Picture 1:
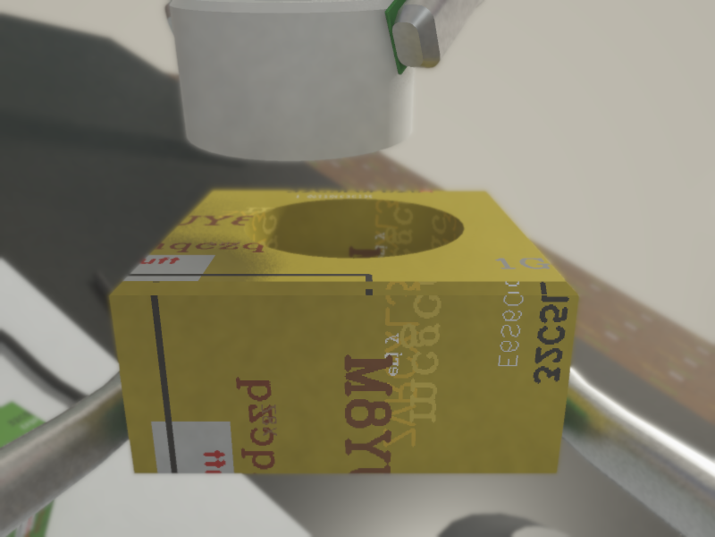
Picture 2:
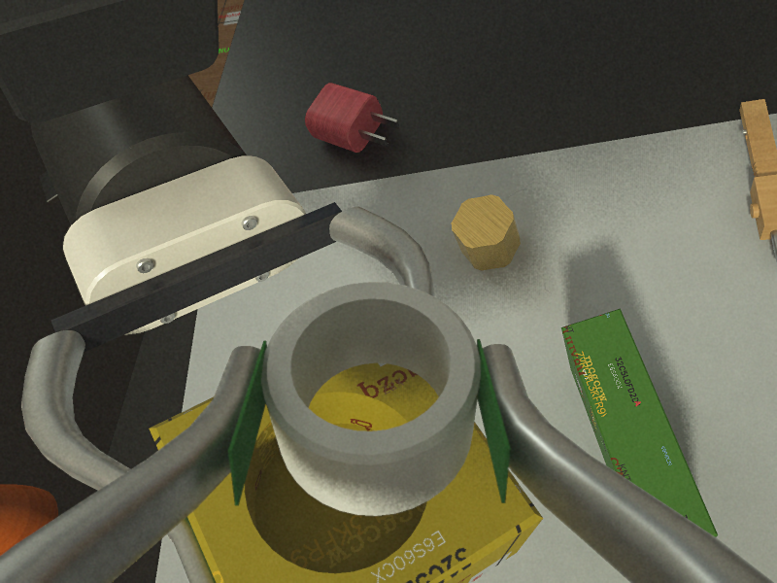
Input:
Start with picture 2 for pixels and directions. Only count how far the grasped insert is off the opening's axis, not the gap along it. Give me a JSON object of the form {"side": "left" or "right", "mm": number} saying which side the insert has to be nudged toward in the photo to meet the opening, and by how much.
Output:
{"side": "left", "mm": 8}

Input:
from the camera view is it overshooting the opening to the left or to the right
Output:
to the right

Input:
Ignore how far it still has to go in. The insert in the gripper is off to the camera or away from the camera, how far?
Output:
Away from the camera, 5 mm.

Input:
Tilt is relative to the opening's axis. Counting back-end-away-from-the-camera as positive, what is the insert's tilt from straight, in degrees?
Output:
6 degrees

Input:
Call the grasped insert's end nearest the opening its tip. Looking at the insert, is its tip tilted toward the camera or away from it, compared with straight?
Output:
toward

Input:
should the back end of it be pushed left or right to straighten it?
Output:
right

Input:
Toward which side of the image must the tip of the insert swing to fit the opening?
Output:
Left

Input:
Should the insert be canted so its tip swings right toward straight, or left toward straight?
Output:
Left
